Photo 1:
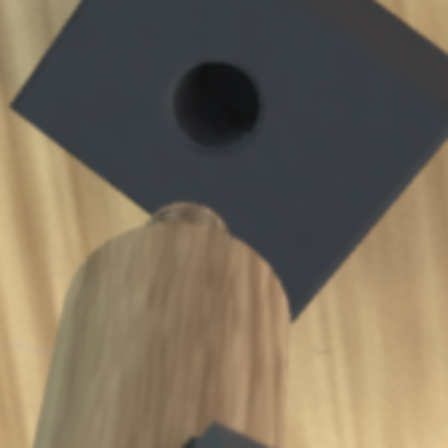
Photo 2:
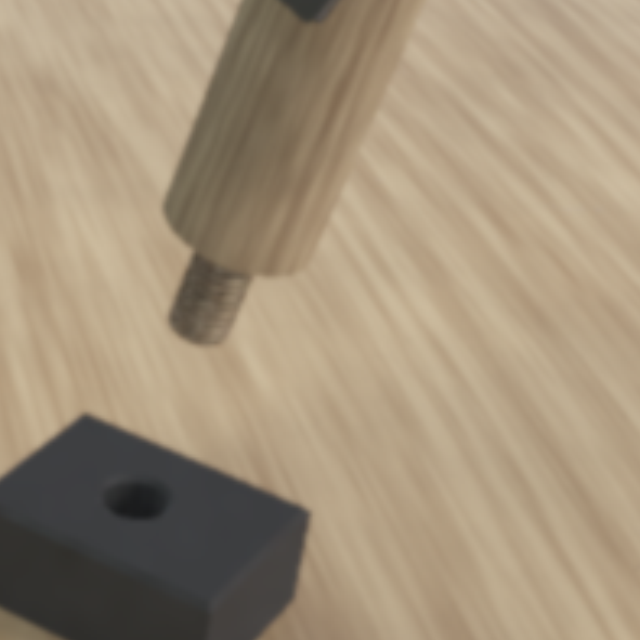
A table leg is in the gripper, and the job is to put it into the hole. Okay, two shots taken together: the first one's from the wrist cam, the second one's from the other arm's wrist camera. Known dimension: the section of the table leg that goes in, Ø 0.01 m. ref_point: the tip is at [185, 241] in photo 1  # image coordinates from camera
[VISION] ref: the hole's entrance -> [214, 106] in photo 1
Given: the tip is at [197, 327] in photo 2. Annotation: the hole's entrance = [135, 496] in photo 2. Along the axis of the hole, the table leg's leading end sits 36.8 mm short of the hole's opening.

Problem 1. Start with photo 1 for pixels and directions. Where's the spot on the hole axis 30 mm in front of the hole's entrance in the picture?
[151, 169]
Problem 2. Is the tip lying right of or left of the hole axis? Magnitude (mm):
Right, 6.1 mm
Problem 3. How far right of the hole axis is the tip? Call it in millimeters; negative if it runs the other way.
6.1
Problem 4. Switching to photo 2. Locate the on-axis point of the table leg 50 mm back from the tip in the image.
[310, 53]
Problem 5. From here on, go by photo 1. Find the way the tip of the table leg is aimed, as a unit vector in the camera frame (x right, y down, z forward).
[0.20, -0.50, 0.84]
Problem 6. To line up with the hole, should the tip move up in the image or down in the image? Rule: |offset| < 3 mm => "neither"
Up
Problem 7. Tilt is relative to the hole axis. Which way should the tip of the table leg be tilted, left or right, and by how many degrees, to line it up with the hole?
Right, 11 degrees
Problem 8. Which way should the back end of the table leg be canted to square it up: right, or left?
It should be canted left.
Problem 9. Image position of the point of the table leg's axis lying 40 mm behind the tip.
[161, 427]
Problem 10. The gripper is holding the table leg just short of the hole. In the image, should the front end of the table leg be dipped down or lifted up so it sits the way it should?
down
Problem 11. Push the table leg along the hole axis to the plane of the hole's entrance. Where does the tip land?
[258, 155]
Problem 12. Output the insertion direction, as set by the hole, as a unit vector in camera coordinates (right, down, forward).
[0.40, -0.36, 0.84]
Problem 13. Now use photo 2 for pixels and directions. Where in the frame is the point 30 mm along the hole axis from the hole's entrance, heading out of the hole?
[152, 343]
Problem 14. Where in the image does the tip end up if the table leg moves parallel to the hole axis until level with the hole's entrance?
[171, 519]
